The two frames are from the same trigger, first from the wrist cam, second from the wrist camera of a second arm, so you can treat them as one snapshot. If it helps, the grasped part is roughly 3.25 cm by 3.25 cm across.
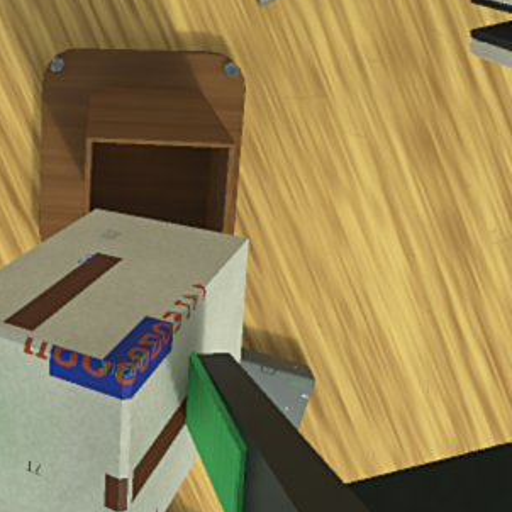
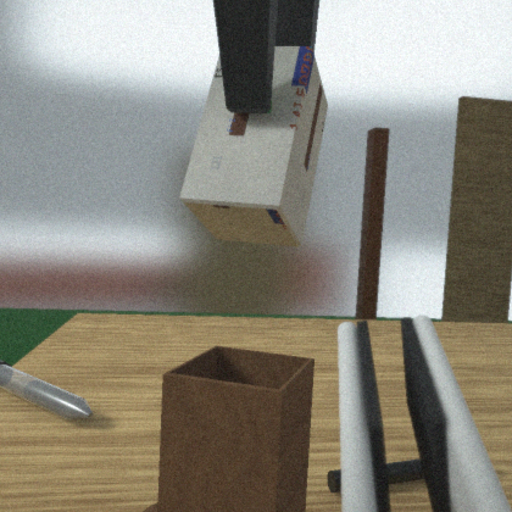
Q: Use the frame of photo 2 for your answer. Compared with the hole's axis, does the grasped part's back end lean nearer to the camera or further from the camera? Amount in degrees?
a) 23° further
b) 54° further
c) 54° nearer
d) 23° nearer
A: a
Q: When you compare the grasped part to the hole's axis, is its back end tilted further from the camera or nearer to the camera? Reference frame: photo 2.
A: Further
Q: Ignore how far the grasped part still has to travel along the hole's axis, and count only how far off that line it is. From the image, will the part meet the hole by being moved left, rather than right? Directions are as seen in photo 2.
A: No
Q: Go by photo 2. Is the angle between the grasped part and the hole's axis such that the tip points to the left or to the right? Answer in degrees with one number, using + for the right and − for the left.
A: -9
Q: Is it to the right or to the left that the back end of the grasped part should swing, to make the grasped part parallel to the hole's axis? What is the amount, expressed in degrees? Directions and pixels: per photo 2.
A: Left, 9°
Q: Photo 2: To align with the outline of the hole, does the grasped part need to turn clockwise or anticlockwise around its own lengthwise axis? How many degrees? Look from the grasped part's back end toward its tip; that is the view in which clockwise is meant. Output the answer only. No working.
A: Clockwise, 1°
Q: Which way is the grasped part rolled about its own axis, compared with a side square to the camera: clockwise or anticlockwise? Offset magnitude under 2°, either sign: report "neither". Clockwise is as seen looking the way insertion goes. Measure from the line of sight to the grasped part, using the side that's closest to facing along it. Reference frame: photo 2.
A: Clockwise
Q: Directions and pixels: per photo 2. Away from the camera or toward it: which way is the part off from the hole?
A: away
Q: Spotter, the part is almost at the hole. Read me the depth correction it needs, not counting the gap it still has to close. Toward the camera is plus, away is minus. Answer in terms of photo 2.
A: +1.5 mm
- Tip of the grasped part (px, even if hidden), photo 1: (166, 294)
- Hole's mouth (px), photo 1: (155, 208)
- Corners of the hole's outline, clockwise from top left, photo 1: (91, 141), (229, 147), (219, 275), (86, 265)
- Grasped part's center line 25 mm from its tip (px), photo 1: (118, 342)
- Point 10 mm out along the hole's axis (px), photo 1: (158, 221)
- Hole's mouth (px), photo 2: (244, 365)
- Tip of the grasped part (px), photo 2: (243, 225)
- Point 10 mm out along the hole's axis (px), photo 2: (245, 335)
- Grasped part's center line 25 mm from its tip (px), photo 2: (258, 159)
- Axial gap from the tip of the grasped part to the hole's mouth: 46.4 mm
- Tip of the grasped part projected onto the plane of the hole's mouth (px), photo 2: (236, 363)
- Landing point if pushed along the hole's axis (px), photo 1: (153, 218)
